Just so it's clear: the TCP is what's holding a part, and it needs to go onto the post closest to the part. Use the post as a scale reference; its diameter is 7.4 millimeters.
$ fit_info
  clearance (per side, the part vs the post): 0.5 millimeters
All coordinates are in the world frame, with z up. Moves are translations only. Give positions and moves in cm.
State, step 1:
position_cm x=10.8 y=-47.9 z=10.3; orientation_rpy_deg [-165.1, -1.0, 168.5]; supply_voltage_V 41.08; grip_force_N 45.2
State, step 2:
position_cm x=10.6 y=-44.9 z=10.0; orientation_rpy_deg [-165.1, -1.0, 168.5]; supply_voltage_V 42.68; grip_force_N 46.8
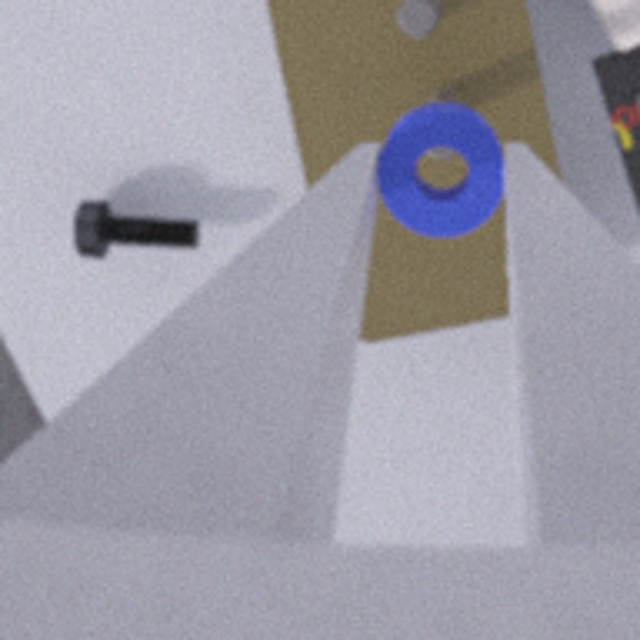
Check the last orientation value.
[-165.1, -1.0, 168.5]

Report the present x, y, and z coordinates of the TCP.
x=10.6 y=-44.9 z=10.0

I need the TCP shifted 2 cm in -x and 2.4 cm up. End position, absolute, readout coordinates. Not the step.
x=8.6 y=-44.9 z=12.4

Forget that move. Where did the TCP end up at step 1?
x=10.8 y=-47.9 z=10.3
